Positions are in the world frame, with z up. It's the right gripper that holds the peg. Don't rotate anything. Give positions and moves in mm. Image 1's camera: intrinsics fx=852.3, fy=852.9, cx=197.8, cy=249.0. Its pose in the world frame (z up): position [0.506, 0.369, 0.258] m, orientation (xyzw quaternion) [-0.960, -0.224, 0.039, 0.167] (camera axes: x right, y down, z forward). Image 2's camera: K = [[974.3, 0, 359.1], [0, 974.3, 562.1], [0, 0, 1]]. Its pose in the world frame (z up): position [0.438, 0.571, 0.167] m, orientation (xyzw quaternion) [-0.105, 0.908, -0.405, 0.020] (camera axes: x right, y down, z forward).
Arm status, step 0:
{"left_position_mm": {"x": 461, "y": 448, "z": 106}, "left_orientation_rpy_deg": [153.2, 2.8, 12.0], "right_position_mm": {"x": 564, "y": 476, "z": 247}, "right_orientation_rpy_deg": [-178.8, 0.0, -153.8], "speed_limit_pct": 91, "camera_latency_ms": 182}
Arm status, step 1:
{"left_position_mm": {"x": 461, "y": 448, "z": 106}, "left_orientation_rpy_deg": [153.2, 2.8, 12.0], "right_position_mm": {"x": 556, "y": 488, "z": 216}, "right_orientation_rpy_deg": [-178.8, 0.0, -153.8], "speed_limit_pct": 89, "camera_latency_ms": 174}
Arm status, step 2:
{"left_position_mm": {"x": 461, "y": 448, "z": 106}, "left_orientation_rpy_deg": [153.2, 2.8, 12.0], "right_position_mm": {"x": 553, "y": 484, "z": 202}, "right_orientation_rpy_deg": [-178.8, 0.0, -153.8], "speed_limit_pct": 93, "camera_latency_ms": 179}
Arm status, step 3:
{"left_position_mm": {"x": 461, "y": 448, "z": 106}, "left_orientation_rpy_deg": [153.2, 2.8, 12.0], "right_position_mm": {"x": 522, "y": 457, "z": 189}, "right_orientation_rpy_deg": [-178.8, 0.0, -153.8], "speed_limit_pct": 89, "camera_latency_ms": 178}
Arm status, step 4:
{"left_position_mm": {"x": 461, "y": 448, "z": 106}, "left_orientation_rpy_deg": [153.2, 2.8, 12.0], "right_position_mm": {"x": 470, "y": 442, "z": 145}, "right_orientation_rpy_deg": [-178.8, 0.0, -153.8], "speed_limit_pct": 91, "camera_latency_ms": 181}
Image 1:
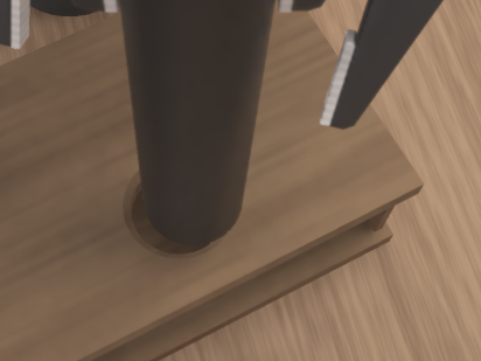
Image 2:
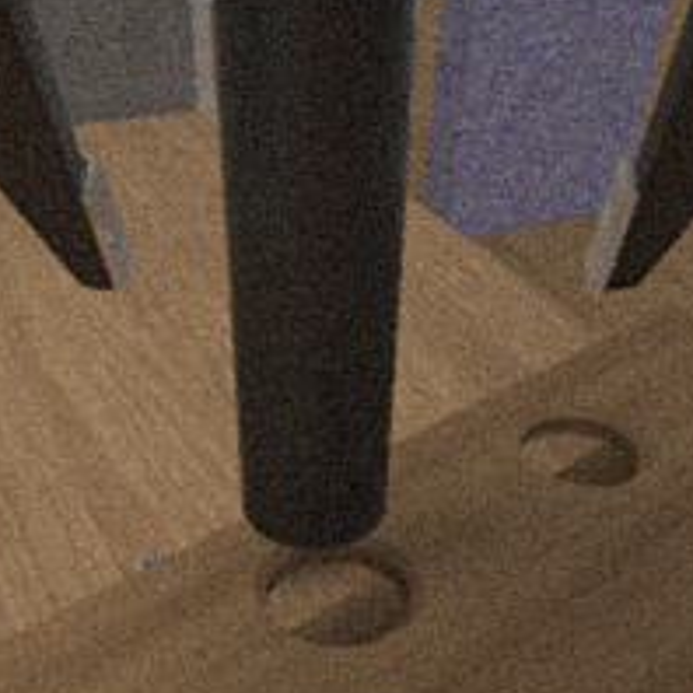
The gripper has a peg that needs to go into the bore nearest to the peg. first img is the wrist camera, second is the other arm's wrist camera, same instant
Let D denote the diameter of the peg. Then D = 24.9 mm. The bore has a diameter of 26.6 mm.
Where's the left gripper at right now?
{"x": 461, "y": 448, "z": 106}

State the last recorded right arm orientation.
[-178.8, 0.0, -153.8]
